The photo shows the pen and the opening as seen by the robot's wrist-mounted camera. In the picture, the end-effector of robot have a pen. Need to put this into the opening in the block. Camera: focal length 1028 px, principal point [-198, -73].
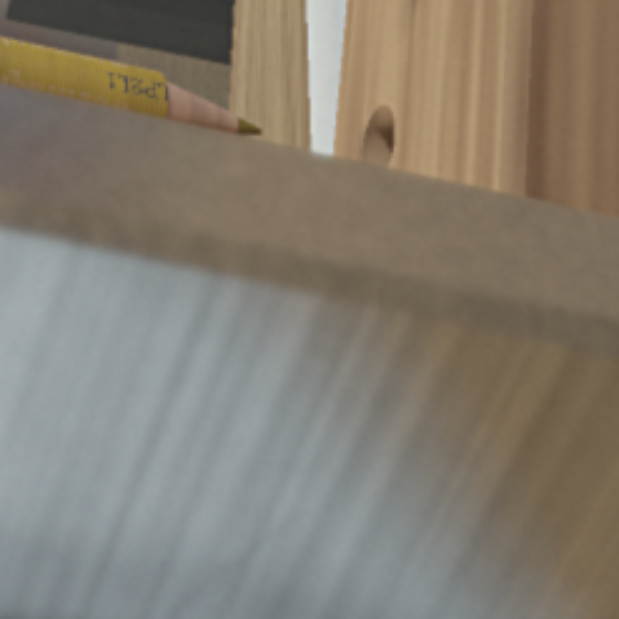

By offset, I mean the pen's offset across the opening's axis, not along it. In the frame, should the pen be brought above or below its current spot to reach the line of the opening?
Above

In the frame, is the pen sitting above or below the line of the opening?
Below

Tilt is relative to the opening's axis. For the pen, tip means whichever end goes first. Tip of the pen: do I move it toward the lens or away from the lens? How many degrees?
Toward the lens, 12.8°

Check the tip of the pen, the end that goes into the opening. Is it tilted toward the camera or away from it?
Away from it
